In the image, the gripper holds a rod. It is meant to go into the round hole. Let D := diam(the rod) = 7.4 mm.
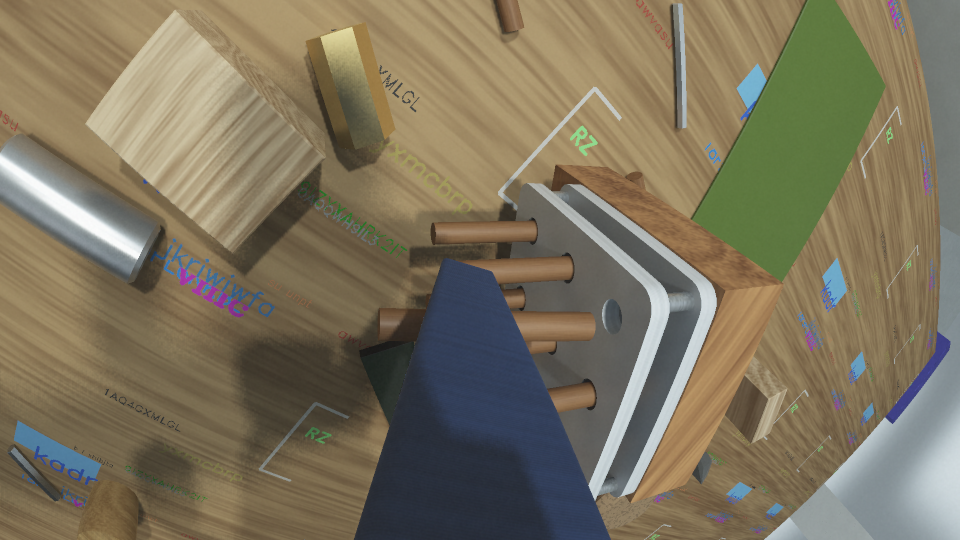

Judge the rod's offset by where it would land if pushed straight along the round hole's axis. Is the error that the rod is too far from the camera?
No
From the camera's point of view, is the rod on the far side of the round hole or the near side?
The near side
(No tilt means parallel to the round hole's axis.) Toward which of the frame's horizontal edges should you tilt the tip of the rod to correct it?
Toward the top edge
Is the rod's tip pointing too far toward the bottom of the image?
Yes
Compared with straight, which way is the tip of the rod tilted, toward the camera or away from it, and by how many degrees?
Toward the camera, 2°
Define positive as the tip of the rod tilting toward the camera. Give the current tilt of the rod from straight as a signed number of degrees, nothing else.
2
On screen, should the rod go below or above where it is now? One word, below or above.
above
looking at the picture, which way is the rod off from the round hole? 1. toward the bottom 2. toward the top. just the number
1
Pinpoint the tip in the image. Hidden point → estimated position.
[588, 326]
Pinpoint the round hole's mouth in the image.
[611, 316]
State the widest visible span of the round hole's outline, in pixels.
36
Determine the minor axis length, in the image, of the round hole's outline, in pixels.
20
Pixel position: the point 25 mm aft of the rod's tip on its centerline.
[494, 326]
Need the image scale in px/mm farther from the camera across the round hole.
2.0
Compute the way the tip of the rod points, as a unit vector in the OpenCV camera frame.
[0.96, 0.04, 0.28]
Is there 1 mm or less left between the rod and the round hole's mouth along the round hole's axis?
no
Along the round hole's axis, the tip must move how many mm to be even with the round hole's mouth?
9 mm
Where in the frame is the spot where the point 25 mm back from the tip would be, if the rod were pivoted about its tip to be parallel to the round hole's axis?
[495, 336]
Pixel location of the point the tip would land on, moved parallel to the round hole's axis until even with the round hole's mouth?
[616, 323]
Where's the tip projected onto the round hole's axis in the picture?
[583, 320]
